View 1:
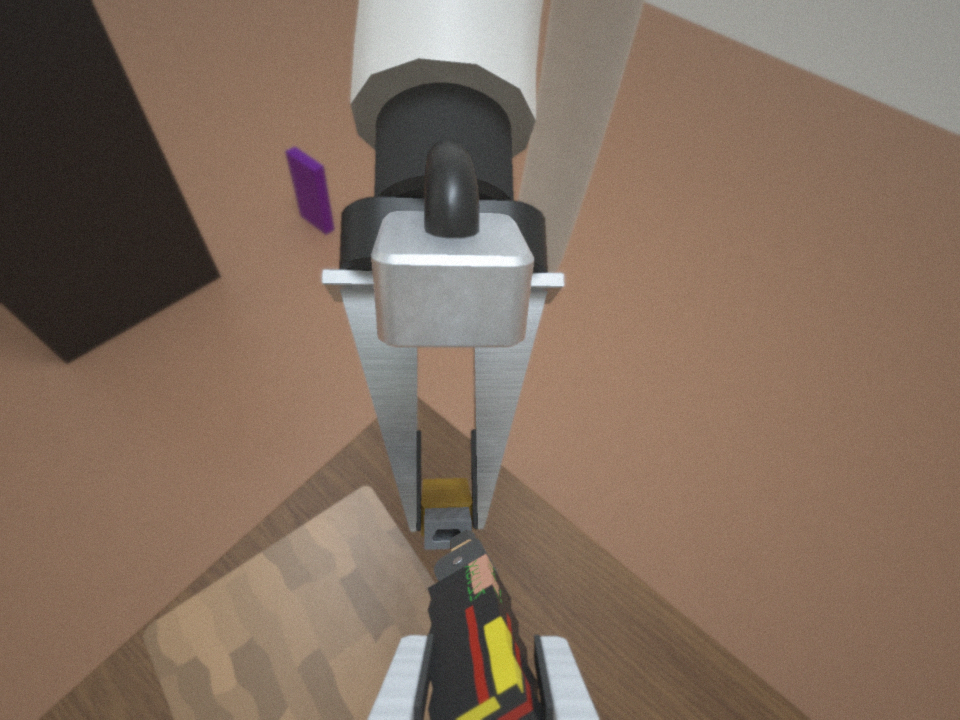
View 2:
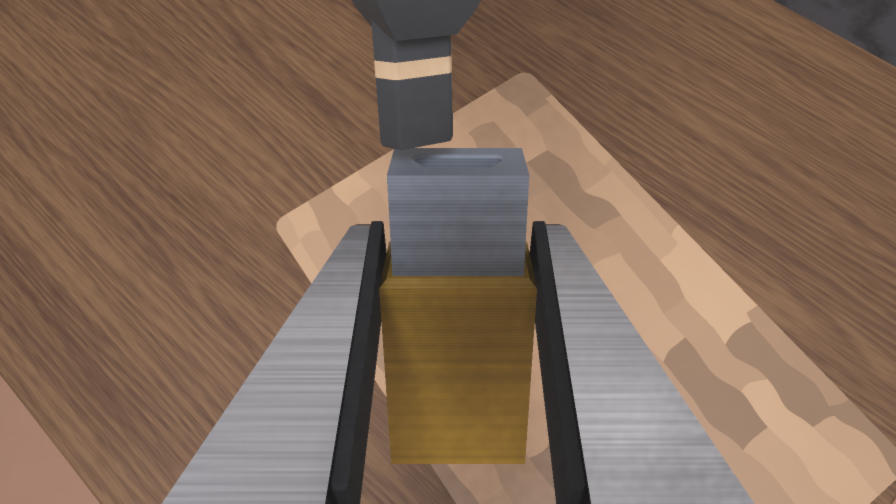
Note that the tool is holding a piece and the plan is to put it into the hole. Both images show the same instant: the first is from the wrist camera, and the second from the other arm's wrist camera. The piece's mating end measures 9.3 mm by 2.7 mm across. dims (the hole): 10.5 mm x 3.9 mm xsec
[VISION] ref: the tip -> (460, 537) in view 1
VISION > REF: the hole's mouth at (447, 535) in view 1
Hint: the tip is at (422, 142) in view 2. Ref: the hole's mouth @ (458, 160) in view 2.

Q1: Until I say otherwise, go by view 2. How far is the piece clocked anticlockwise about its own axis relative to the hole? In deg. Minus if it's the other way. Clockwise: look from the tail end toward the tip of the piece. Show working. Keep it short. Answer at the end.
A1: Across its tip, its midline runs from (387, 148) to (454, 136)
Matched to the hole, that would run from (385, 143) to (459, 141)
So it's rolled about 28° anticlockwise
So: 28

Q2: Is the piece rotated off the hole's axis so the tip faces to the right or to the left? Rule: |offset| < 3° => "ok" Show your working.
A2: Tip at (422, 142)
10 mm back along its center line: (418, 53)
If it were straight, that would be at (419, 53)
The difference has a component of 1.5 px to the left
At about 9.21 px/mm, that's 1.5 / 9.21 = 0.2 mm
Its tail end leans asin(0.2 / 10) = 1° that way, so its tip points to the right
So: ok

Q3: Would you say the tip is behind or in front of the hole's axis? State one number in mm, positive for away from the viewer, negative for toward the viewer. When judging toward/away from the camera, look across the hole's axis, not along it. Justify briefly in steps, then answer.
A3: View 2: tip at (422, 142), hole at (458, 160)
View 1: tip at (460, 537), hole at (447, 535)
Let g be the gap along the axis, d the offset away from view 2's camera, and s the offset to the right in view 2
s ≈ -4.2 mm
In view 2 it looks 2.1 mm out along the axis: 0.94 g + 0.34 d + 0.01 s = 2.1
In view 1 it looks 0.9 mm out along the axis: 0.41 g + 0.91 d - 0.03 s = 0.9
Solving: g = 2.4 mm, d = -0.2 mm
So: -0.2

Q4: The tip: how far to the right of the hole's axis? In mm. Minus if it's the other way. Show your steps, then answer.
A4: Tip at (422, 142), hole at (458, 160)
Gap along the axis ≈ 2.4 mm
Pushed straight in, it lands at (422, 161)
Its miss has a component of 35.6 px to the left
Scale that way ≈ 8.48 px/mm
Offset = 35.6 / 8.48 = 4.2 mm
So: -4.2

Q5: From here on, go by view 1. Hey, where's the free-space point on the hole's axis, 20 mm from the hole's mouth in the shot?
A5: (449, 564)

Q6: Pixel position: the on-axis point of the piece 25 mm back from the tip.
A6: (466, 575)

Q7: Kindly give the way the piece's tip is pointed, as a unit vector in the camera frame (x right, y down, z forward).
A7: [-0.11, -0.07, 0.99]

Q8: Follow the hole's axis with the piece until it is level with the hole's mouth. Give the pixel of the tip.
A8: (460, 534)
